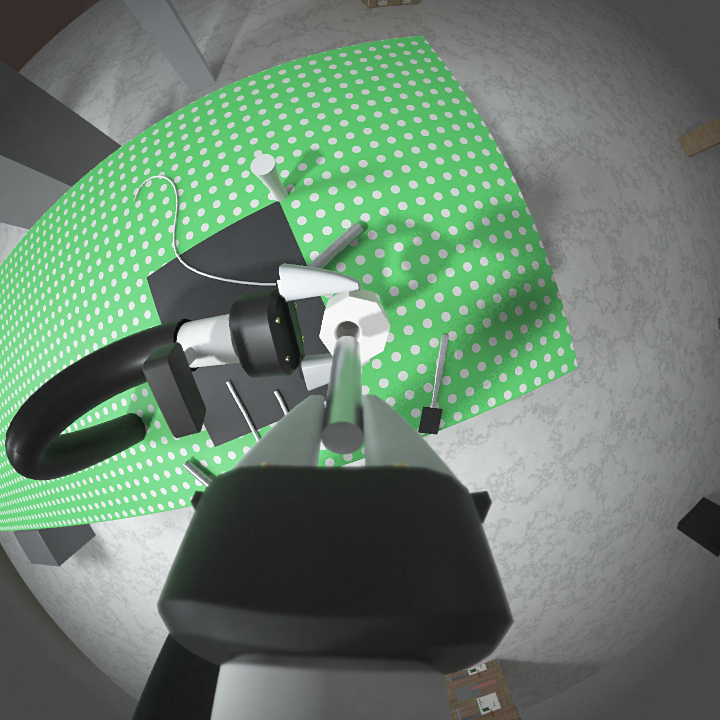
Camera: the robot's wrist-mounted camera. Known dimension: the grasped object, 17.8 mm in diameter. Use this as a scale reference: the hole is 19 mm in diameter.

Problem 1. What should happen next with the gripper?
It's lined up and straight, so slide it straight in.
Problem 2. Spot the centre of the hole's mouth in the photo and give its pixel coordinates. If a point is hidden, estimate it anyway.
(348, 333)
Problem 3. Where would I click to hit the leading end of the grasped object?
(347, 347)
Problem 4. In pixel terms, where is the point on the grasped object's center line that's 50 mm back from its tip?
(345, 383)
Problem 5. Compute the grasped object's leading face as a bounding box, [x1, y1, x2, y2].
[334, 335, 360, 359]
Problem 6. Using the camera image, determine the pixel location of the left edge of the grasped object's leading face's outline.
(334, 347)
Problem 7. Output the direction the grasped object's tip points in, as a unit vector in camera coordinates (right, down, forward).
[-0.02, -0.42, 0.91]
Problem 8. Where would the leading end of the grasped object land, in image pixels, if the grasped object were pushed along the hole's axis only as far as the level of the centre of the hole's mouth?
(348, 333)
